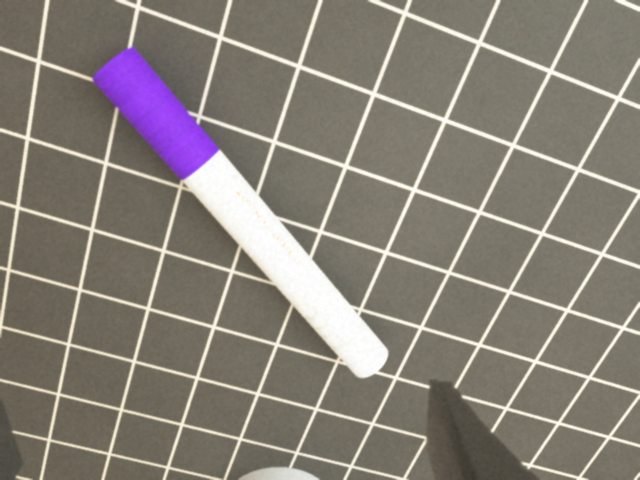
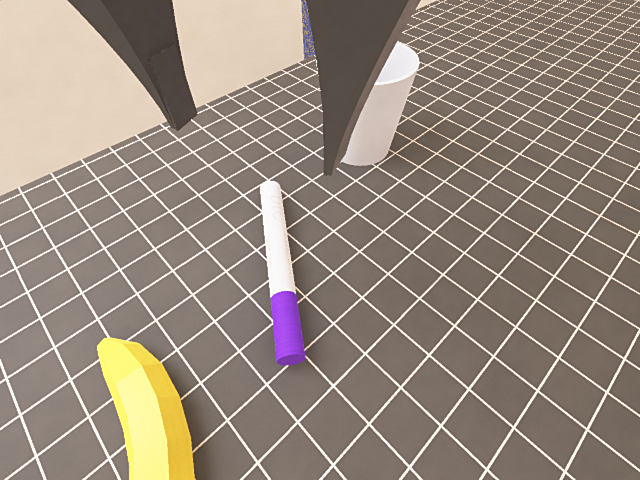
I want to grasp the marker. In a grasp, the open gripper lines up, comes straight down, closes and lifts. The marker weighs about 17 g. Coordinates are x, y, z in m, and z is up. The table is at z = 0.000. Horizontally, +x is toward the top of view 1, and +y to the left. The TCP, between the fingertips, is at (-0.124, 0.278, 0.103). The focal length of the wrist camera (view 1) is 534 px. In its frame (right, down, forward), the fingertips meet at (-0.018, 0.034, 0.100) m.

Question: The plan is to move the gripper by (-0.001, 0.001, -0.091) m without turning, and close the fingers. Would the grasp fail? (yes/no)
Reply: yes
